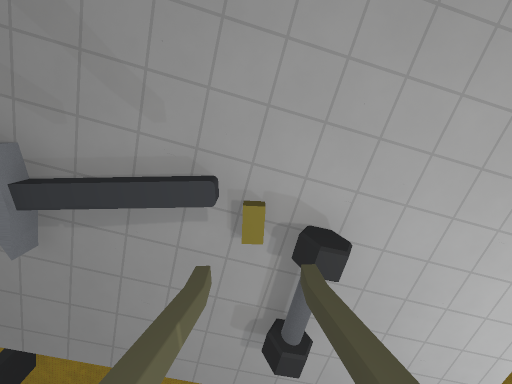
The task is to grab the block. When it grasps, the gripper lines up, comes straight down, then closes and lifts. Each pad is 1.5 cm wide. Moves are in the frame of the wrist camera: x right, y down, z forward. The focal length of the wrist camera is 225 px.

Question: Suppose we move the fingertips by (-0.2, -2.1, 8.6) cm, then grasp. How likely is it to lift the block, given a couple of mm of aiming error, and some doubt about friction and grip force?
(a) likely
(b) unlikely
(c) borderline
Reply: c

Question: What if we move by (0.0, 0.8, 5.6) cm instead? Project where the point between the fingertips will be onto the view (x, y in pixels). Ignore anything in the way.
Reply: (255, 260)

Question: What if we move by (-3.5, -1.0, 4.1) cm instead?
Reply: (215, 244)

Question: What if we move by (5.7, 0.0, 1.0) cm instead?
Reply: (335, 269)

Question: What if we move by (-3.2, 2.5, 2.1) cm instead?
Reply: (213, 297)

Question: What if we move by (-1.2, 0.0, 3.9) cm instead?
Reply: (242, 257)

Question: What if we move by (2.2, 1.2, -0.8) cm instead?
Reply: (290, 297)

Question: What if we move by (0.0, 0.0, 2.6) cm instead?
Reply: (255, 262)

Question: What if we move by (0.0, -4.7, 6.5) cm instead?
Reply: (255, 200)
